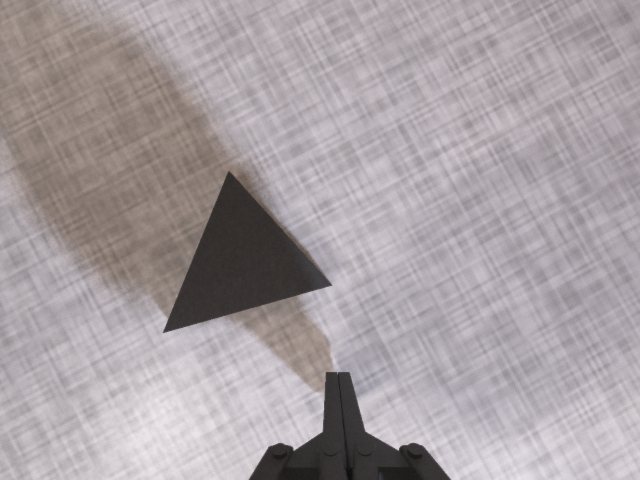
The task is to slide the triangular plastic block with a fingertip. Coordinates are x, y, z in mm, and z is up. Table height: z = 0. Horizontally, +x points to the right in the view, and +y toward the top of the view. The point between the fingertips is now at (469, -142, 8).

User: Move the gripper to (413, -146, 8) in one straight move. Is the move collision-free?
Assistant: Yes
